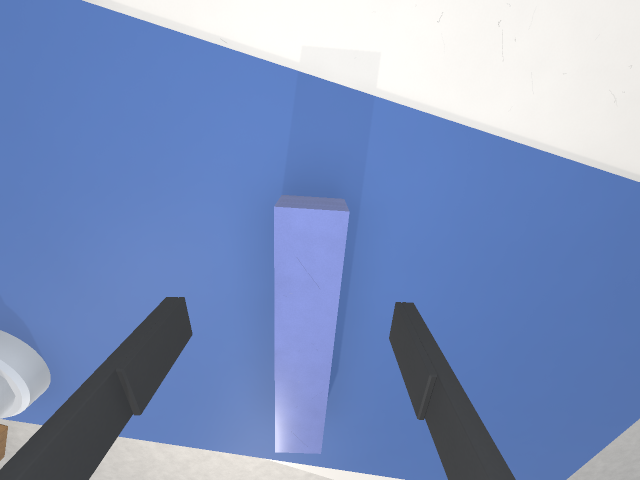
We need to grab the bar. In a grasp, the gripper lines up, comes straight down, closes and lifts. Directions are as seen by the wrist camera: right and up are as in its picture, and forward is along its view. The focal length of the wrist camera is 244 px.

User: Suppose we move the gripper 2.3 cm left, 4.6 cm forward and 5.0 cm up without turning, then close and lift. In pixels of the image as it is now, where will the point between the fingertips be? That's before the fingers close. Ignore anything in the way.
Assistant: [263, 215]

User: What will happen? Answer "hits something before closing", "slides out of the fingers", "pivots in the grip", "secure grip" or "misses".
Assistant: hits something before closing

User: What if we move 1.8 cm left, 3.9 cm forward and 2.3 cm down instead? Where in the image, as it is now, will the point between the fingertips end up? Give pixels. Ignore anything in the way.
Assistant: [268, 334]

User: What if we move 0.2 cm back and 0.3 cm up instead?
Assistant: [290, 313]

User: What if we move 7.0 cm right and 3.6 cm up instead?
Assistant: [449, 238]

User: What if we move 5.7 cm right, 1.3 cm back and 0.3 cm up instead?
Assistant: [433, 320]

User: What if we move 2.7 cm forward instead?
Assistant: [297, 302]

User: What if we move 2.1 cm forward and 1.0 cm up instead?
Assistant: [296, 286]
